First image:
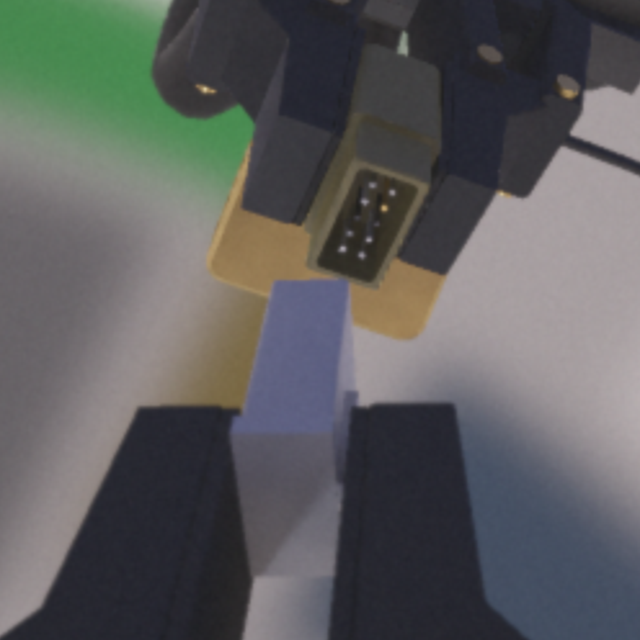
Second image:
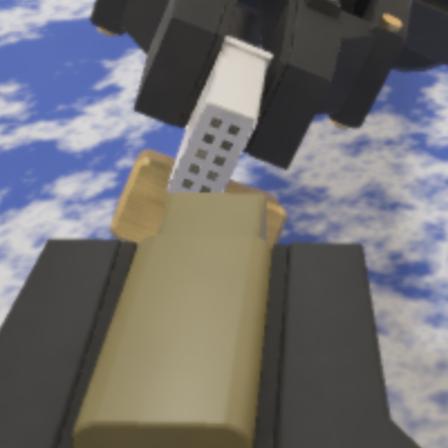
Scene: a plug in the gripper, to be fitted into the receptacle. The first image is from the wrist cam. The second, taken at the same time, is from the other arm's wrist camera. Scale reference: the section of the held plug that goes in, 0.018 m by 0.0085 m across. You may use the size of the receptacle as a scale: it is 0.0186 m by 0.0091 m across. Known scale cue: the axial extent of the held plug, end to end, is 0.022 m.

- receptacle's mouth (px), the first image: [366, 227]
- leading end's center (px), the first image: [315, 340]
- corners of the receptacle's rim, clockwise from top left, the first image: [359, 166], [420, 187], [372, 284], [314, 265]
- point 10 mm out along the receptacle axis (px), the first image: [361, 271]
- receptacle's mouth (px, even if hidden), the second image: [220, 264]
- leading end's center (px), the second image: [210, 157]
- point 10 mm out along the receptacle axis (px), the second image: [230, 214]
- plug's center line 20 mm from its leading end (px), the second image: [226, 95]
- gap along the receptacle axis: 28.9 mm
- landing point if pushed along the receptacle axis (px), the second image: [176, 285]
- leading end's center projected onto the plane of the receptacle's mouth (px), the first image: [338, 197]

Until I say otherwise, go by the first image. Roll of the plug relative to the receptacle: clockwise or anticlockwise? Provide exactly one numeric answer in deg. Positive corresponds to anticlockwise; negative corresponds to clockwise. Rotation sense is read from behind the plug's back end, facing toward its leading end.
23

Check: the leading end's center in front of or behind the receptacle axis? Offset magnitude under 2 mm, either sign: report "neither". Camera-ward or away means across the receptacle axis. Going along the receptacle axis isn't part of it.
in front

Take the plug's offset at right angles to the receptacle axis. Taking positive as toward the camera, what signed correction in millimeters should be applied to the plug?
-4.6 mm

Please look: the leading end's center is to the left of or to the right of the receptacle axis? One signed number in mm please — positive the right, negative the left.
-4.5
